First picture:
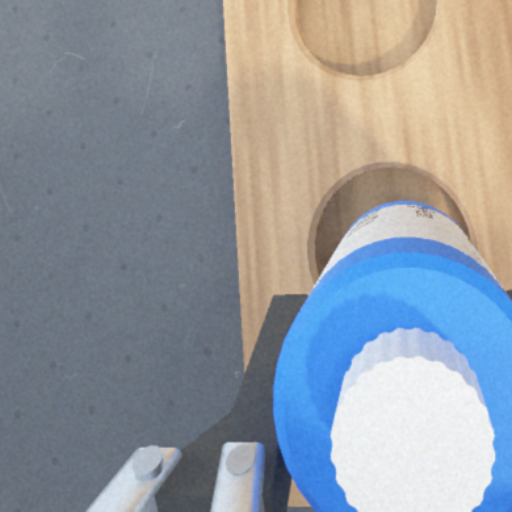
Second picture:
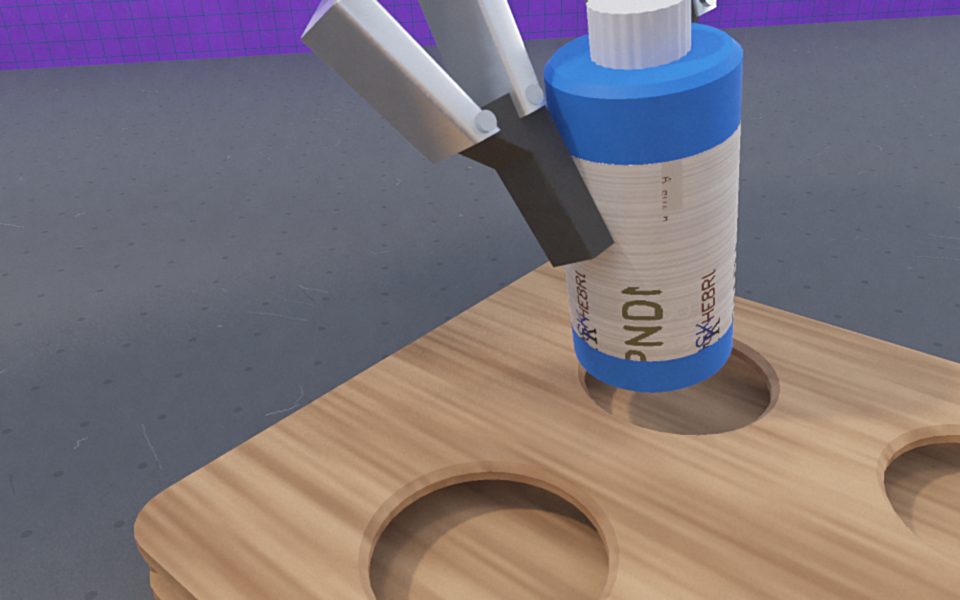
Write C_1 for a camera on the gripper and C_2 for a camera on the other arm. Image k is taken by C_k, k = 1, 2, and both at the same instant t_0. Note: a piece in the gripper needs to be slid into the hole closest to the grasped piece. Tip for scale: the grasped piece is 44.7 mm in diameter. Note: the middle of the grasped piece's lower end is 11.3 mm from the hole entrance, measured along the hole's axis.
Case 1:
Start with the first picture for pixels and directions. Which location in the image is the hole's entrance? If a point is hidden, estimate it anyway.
(389, 250)
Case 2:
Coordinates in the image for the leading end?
(405, 274)
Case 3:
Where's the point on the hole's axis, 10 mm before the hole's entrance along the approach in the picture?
(384, 256)
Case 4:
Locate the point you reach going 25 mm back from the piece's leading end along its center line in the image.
(406, 296)
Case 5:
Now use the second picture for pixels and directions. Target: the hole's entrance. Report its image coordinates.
(676, 373)
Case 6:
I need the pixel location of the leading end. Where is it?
(651, 344)
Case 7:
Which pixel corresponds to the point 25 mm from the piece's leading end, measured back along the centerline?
(648, 273)
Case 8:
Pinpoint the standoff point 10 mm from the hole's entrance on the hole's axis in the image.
(679, 345)
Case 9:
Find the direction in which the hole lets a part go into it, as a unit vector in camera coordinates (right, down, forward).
[0.04, 0.88, 0.48]
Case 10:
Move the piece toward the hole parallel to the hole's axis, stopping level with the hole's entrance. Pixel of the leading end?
(648, 377)
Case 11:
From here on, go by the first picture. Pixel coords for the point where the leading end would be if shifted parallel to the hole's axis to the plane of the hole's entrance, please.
(411, 266)
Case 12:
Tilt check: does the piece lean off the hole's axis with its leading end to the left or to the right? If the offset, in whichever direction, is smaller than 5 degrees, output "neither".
left
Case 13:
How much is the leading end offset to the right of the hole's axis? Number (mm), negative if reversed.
7.2
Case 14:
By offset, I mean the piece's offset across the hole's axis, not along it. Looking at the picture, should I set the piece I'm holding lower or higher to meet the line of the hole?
higher
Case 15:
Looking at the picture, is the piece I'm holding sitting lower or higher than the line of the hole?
lower
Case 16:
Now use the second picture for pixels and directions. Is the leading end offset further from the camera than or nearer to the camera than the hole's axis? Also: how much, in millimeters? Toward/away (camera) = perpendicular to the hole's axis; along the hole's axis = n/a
3.5 mm nearer
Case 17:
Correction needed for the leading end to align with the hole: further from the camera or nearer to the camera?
further
